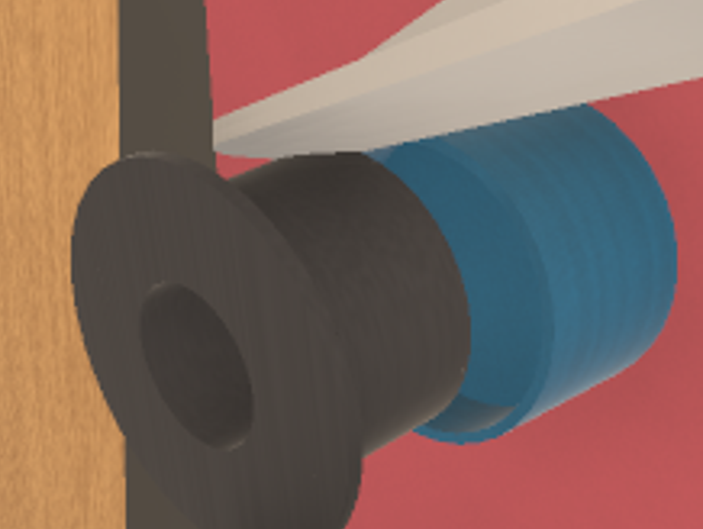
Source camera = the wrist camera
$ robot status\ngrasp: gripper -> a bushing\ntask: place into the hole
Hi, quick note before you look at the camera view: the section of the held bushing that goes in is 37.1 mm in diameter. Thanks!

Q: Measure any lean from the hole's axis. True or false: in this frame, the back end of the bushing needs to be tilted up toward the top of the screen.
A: True

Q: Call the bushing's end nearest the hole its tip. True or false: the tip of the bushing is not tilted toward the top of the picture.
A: False

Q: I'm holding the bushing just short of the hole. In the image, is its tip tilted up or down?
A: Up

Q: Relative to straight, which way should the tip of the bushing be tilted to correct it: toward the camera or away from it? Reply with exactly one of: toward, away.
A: away

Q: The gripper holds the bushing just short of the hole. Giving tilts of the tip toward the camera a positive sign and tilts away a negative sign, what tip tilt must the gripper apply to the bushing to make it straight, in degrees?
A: -2°

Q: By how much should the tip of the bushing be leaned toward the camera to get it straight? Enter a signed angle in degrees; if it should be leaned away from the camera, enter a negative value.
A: -2°

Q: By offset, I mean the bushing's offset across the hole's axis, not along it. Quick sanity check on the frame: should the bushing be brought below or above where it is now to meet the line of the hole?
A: Below

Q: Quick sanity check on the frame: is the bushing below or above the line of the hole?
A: Above
